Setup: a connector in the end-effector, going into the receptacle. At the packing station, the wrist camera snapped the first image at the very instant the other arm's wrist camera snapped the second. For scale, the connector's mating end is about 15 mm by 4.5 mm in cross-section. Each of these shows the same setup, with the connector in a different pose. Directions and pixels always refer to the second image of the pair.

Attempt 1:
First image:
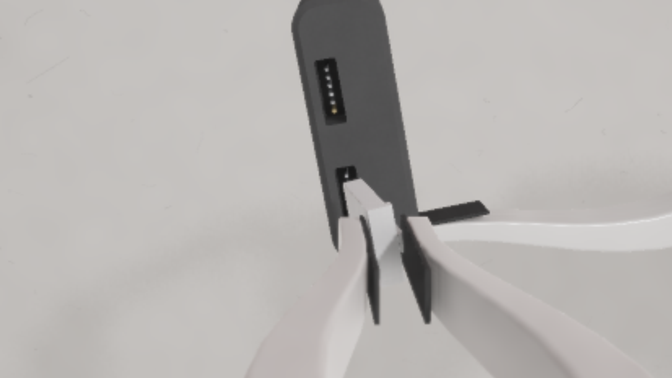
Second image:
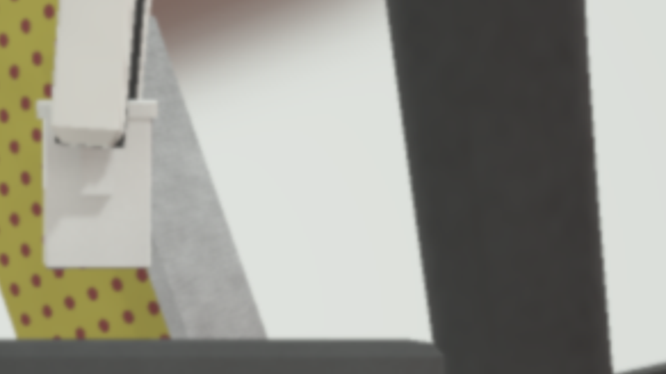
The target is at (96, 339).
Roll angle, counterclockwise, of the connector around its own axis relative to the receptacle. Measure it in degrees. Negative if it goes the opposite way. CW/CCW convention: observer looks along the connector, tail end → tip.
0
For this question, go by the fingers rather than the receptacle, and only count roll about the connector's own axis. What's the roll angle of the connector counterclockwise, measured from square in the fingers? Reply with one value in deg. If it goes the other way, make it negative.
+10
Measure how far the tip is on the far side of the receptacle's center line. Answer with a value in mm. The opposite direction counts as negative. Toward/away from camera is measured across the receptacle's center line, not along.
-1.7
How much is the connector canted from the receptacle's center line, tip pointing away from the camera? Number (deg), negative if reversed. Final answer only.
+13

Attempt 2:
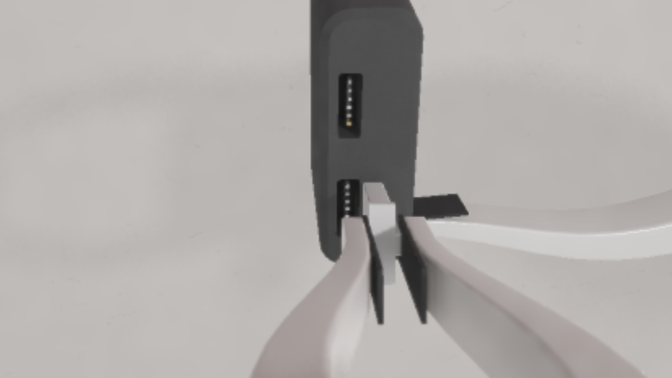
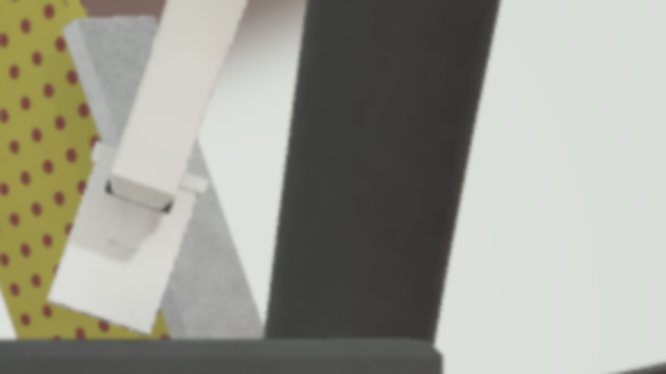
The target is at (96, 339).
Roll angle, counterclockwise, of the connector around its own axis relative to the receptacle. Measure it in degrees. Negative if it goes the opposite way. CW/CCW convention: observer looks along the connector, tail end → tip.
0
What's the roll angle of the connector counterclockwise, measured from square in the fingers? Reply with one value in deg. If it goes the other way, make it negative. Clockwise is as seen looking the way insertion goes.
0
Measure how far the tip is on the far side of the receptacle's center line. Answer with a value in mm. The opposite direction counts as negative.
-5.3
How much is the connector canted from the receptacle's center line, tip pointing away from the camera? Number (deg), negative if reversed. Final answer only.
-3

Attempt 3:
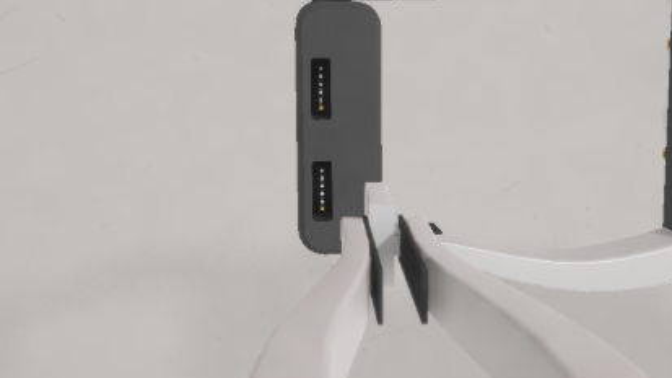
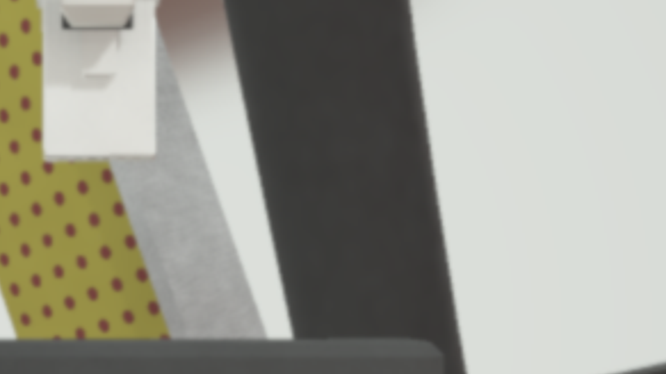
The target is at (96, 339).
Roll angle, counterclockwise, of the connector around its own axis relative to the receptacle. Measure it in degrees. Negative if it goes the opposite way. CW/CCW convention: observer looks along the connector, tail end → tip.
0
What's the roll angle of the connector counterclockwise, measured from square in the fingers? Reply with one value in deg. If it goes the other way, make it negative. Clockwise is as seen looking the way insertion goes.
0
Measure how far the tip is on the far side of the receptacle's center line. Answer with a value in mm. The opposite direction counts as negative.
-11.1
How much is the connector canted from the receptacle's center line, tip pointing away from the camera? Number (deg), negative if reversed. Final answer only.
-1
